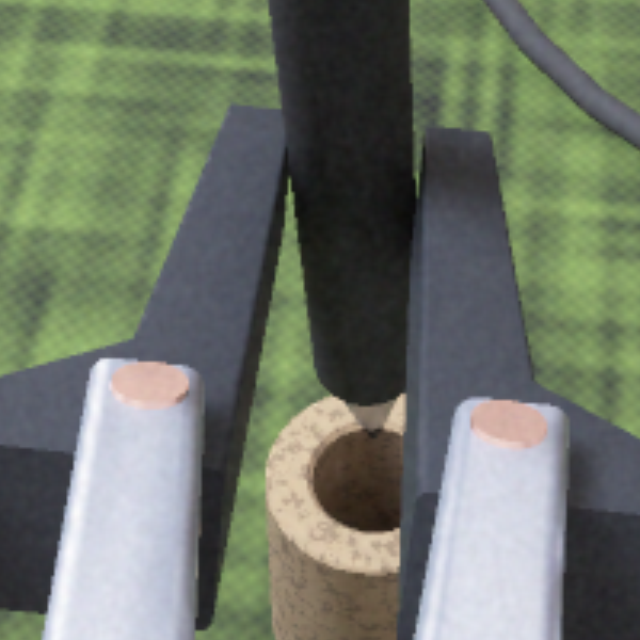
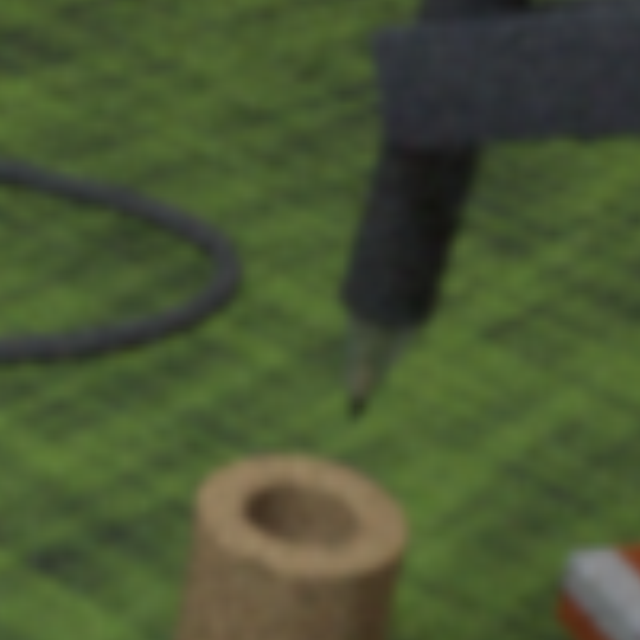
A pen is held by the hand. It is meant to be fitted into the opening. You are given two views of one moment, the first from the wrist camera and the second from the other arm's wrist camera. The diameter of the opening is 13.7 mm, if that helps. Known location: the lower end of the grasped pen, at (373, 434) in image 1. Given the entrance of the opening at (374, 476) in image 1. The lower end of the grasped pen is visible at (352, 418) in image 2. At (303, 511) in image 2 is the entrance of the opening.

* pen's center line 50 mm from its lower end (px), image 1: (350, 147)
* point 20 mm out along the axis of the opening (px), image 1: (377, 368)
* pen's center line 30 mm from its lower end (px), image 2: (419, 189)
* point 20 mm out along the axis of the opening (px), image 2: (331, 356)
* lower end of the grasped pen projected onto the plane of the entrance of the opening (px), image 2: (332, 526)
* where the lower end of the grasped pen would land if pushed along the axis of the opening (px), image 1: (371, 507)
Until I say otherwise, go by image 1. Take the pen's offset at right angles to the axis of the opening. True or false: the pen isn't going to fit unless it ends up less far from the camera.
False
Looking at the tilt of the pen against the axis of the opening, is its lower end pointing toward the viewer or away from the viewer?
away
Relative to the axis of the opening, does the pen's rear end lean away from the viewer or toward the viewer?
toward
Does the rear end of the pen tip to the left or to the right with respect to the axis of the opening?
left
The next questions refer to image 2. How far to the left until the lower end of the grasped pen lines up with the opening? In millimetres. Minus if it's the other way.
3.5
